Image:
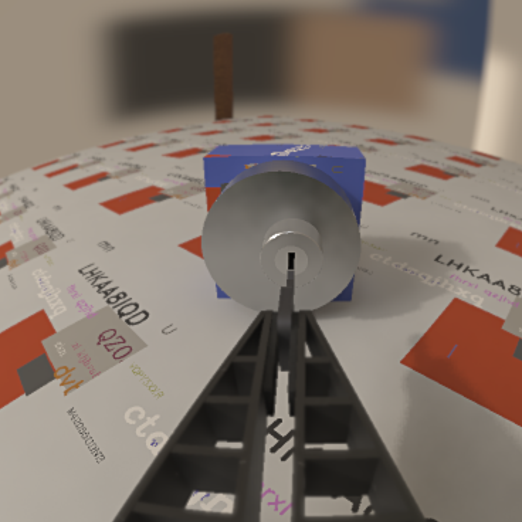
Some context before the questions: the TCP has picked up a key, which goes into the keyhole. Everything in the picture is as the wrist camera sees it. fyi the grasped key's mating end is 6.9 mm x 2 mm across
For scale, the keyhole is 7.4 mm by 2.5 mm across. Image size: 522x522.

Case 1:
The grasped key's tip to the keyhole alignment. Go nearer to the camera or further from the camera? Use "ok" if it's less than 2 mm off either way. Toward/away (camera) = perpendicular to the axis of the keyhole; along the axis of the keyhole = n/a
Further
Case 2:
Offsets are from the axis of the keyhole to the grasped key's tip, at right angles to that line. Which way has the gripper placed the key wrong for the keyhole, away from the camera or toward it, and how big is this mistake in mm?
Toward the camera, 7.6 mm.
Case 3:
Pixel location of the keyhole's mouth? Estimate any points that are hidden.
(291, 261)
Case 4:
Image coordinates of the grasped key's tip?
(291, 272)
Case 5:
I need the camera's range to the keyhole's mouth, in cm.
13.8 cm
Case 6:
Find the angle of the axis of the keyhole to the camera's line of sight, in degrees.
28
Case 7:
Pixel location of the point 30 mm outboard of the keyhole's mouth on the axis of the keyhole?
(287, 305)
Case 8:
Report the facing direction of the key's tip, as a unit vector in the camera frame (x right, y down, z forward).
[0.00, -0.60, 0.80]
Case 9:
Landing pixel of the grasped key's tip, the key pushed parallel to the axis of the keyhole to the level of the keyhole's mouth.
(293, 243)
